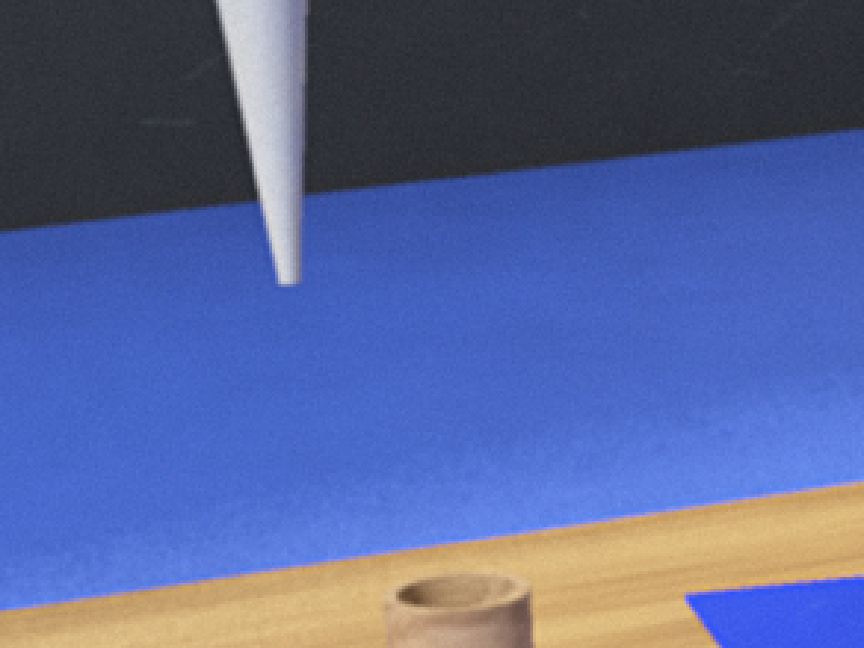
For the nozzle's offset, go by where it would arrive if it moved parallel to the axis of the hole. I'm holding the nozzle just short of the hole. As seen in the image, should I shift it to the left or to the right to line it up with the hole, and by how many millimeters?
To the right, 13.7 mm
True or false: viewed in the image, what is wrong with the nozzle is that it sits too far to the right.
False
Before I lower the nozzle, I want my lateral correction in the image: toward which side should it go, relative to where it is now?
The right.
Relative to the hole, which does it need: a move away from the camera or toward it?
toward
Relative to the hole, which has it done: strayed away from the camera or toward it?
away
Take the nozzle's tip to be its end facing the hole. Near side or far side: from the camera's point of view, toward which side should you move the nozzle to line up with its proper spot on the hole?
Near side
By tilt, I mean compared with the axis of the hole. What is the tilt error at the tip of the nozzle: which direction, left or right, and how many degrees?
Right, 1.7°
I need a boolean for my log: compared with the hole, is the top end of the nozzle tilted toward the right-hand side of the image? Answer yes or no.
no
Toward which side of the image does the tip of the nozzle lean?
Right
